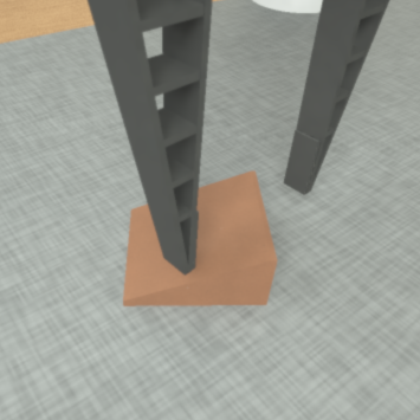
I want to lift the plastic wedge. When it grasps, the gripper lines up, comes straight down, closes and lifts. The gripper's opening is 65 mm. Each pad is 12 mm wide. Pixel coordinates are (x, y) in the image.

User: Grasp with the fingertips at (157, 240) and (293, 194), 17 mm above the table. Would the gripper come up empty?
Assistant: Yes
